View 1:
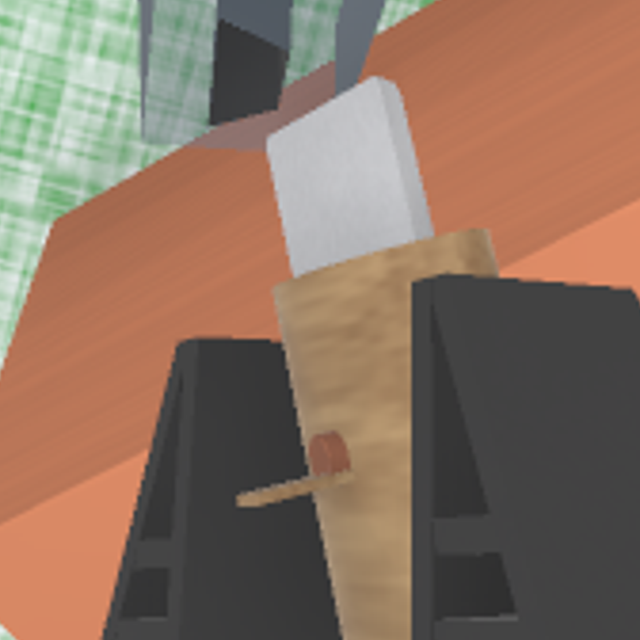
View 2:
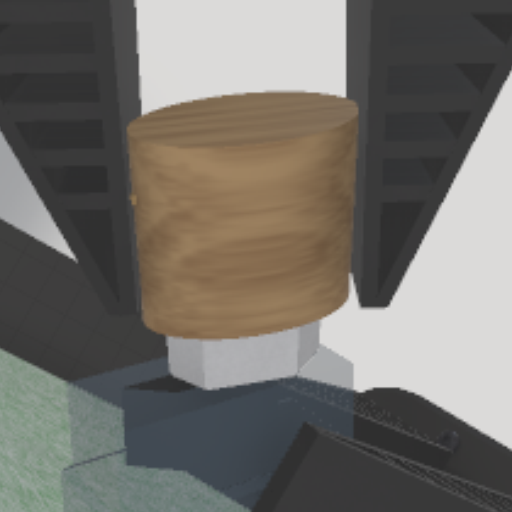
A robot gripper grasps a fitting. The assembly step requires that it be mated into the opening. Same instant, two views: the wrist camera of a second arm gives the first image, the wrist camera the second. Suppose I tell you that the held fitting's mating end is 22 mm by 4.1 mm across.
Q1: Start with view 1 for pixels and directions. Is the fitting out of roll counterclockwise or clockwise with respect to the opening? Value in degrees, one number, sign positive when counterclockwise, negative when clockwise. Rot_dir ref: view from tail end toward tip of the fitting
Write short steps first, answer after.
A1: Across its tip, its midline runs from [317, 108] to [359, 102]
Matched to the opening, that would run from [315, 109] to [362, 100]
So it's rolled about 19° clockwise
Final answer: -19
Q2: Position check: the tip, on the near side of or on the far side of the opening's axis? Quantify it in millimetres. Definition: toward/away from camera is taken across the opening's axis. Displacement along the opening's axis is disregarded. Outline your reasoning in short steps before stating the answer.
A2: View 1: tip at [338, 105], opening at [248, 80]
View 2: tip at [248, 373], opening at [212, 372]
Let g be the gap along the axis, d the offset away from view 1's camera, and s the offset to the right in view 1
s ≈ 7.5 mm
In view 1 it looks 1.6 mm out along the axis: 0.94 g + 0.34 d - 0.01 s = 1.6
In view 2 it looks 5.2 mm across the axis (right is positive): -0.85 d + 0.52 s = 5.2
Solving: g = 2.3 mm, d = -1.5 mm
Final answer: near side, 1.5 mm
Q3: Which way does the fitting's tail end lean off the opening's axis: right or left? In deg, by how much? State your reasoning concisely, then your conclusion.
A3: Tip at [338, 105]
20 mm back along its center line: [395, 359]
If it were straight, that would be at [332, 360]
The difference has a component of 66.0 px right
At about 13.15 px/mm, that's 66.0 / 13.15 = 5.0 mm
Its tail end leans asin(5.0 / 20) = 14° that way, so its tip points left
Final answer: right, 14°
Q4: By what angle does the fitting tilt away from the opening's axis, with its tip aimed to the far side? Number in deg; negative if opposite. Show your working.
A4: If it were straight, the fitting would be seen about 71° from end-on
It's seen about 81° from end-on
Its tail end leans 81 - 71 = 10° to the far side, so its tip points to the near side
Final answer: -10
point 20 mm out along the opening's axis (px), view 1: [234, 327]
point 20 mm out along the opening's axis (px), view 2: [207, 244]
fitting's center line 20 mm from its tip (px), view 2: [247, 260]
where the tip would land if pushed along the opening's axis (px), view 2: [248, 388]
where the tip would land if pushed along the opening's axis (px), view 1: [339, 78]
